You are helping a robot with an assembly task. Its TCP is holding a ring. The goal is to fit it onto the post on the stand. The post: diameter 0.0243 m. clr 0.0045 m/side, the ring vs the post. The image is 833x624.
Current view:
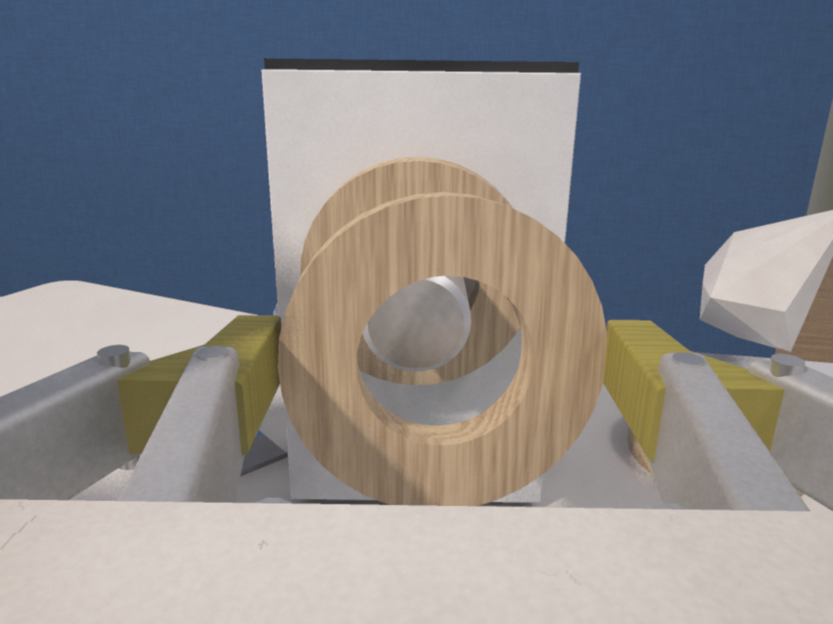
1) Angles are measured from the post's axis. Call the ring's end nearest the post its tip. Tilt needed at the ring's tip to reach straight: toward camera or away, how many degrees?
Toward, 5.8°

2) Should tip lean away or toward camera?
toward

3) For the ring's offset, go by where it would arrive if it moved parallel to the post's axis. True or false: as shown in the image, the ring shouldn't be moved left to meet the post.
False

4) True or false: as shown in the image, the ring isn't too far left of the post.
True

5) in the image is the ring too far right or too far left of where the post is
too far right

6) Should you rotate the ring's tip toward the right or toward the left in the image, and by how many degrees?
Toward the right, 5.8°

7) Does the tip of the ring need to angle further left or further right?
Further right
